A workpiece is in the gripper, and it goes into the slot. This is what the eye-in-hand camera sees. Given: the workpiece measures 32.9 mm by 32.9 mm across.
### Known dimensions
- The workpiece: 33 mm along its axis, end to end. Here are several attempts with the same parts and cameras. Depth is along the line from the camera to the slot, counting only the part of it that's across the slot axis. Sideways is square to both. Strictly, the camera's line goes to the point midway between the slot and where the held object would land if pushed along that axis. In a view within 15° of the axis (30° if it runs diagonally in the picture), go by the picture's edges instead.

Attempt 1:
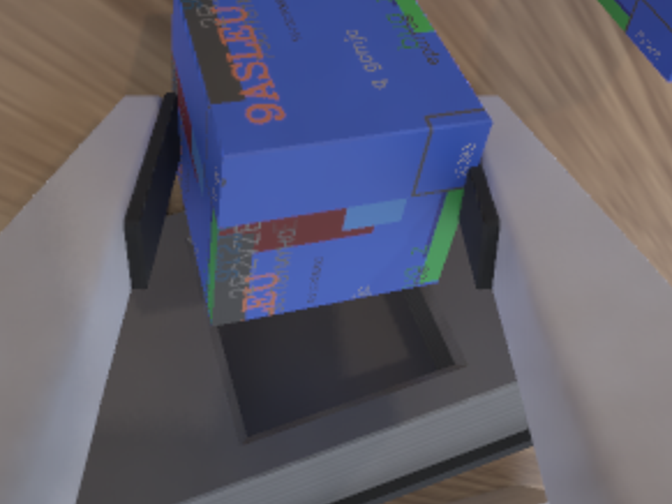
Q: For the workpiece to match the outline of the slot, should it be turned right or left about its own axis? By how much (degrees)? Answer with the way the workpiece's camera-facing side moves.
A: 2° right

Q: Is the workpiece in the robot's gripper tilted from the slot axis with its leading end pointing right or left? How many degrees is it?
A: 8° left

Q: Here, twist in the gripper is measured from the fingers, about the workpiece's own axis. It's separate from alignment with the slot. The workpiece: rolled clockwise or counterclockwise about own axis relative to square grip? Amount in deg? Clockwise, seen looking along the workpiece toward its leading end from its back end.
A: 17° counterclockwise

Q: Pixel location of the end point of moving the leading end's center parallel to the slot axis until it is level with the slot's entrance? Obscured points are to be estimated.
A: (301, 304)

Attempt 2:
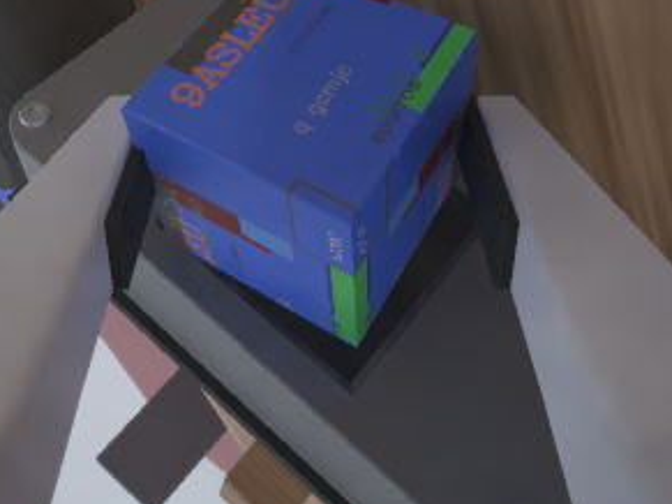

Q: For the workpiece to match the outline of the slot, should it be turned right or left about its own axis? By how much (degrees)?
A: 8° left

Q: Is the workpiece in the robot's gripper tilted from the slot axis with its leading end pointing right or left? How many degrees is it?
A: 8° right

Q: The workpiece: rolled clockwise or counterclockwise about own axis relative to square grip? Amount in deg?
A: 32° clockwise

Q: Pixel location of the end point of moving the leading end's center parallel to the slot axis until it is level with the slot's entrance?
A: (316, 218)

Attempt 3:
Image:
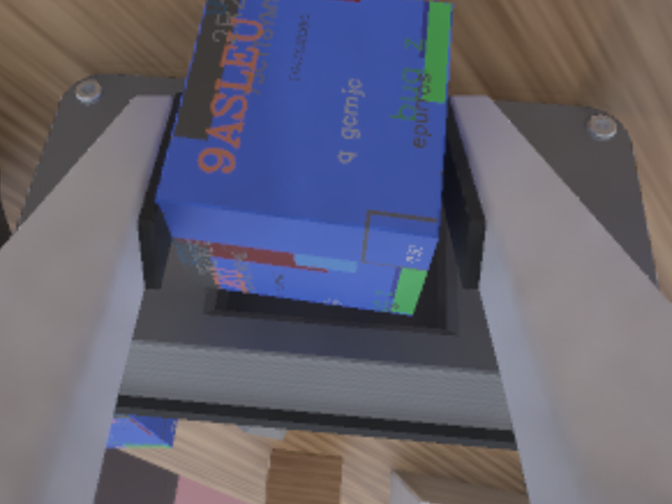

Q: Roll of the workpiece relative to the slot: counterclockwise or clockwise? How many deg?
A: 3° clockwise

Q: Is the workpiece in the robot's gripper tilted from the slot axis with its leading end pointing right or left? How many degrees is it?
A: 0°

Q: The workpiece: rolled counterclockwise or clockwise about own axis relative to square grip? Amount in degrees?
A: 8° clockwise

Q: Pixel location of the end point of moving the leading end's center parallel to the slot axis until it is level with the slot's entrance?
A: (315, 228)

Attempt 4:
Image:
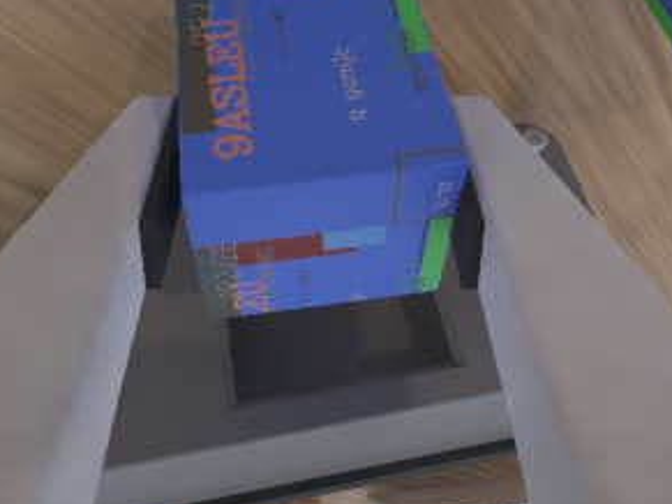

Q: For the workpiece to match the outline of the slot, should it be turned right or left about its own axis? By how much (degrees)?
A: 3° right

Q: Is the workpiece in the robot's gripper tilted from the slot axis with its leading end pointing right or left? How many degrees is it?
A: 0°

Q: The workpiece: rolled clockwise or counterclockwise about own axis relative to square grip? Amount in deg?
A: 8° counterclockwise

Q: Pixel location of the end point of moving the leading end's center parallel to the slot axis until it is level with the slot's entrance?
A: (309, 278)

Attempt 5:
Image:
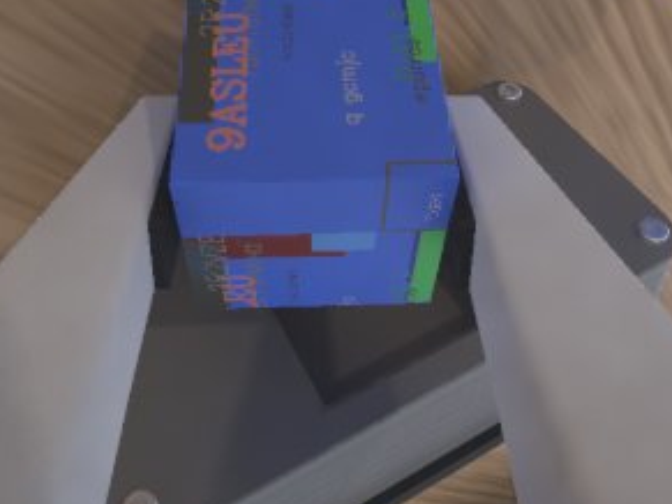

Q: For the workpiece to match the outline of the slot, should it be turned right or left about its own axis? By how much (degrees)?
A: 26° right

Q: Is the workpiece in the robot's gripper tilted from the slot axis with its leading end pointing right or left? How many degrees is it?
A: 3° left

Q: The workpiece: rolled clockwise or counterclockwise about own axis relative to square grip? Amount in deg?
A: 2° counterclockwise

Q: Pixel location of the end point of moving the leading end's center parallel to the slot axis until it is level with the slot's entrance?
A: (316, 281)

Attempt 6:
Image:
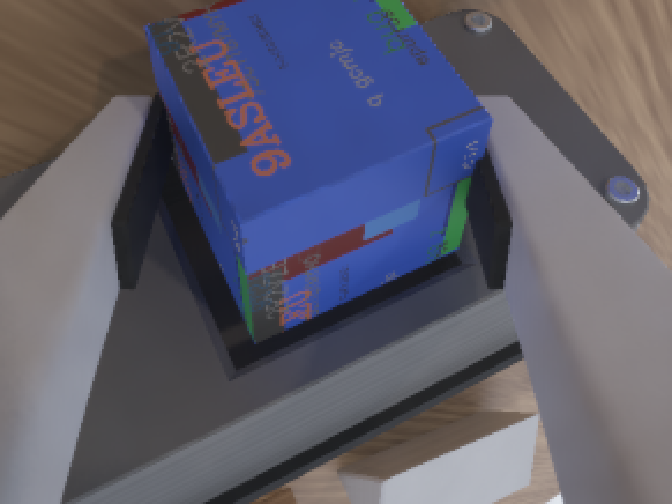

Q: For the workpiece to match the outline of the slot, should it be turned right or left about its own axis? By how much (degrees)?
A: 0°

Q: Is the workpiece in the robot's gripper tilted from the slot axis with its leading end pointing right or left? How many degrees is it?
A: 0°

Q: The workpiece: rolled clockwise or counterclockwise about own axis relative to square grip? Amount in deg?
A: 26° counterclockwise

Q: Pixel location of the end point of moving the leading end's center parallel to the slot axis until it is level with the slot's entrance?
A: (310, 206)

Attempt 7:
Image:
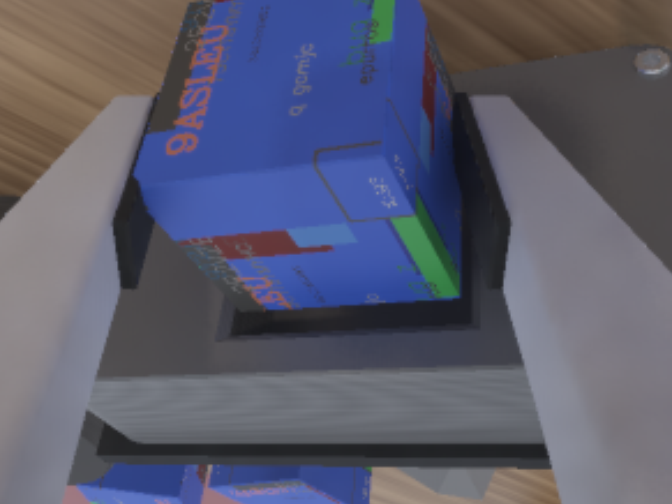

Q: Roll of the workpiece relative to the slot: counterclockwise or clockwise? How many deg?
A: 0°

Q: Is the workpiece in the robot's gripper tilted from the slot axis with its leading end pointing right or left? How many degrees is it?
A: 0°

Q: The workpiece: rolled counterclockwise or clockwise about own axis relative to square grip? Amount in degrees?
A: 8° clockwise

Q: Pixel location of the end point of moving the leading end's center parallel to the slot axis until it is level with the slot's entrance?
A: (360, 212)

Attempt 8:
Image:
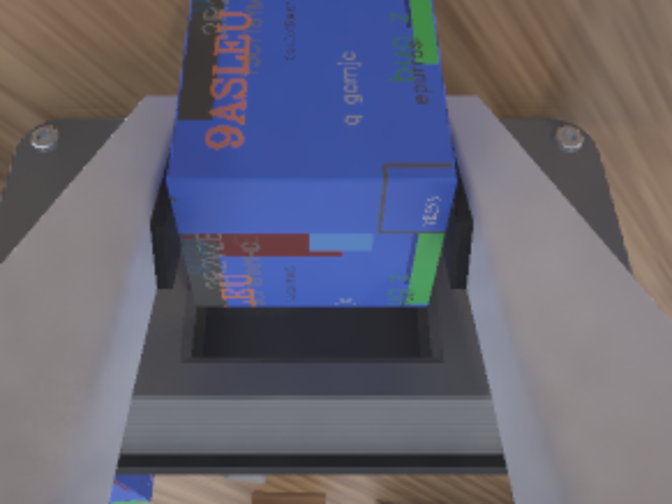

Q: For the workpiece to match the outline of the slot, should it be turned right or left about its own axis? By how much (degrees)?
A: 0°

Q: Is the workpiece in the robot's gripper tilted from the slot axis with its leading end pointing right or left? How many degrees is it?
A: 0°

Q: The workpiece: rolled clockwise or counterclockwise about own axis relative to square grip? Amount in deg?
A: 0°

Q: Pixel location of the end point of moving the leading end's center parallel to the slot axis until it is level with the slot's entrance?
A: (311, 243)
